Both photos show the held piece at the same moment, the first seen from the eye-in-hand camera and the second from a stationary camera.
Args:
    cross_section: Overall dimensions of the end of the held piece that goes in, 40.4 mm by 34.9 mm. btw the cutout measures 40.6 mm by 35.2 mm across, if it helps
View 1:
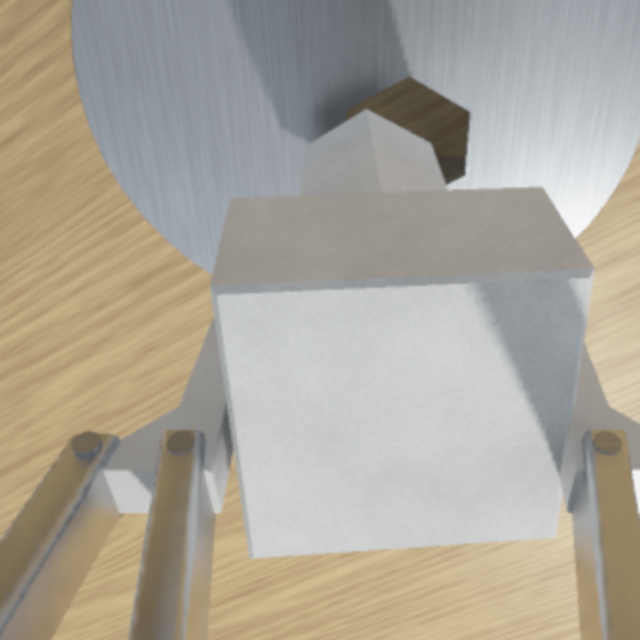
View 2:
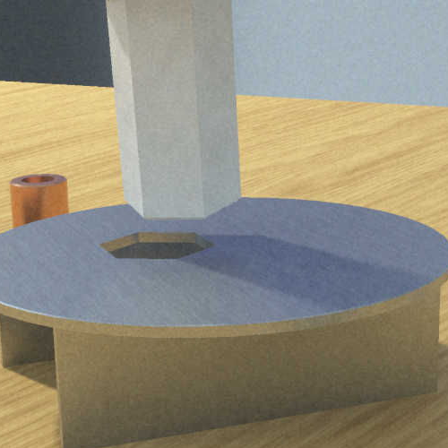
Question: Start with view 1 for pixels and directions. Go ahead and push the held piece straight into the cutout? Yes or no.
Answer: No. Swing the held piece's rear end 4.7° left and 7.1° away from the camera, pivoting on its tip. Move the held piece 11.2 mm right and 4.5 mm toward the camera. Then push it straight in.

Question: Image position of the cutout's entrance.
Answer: [407, 143]

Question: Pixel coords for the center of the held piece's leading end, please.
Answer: [367, 178]

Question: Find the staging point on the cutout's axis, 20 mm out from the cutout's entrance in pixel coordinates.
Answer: [408, 177]

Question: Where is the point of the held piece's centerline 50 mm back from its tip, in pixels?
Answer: [380, 260]

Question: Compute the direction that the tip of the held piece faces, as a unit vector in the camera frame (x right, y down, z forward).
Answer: [-0.08, -0.52, 0.85]

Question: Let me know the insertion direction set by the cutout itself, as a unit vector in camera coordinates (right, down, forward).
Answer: [0.00, -0.63, 0.78]

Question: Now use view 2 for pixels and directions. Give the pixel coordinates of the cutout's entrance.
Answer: [156, 245]

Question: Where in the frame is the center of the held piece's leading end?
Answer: [182, 201]

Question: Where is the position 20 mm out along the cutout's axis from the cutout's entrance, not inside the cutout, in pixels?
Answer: [154, 186]

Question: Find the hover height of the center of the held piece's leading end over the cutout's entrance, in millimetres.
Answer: 12.8 mm

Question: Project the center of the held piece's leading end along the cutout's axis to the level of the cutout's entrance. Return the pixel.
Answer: [183, 238]

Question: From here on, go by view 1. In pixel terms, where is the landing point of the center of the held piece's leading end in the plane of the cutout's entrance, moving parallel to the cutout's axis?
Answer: [369, 157]

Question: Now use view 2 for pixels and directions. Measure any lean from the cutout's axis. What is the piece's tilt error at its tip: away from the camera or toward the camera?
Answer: The tip is off by 8.2° away from the camera.

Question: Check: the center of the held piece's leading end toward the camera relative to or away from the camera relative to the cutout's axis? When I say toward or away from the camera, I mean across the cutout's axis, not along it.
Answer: Away

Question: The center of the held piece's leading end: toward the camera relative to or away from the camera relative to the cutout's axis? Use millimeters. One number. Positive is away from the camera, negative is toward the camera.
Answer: +7.9
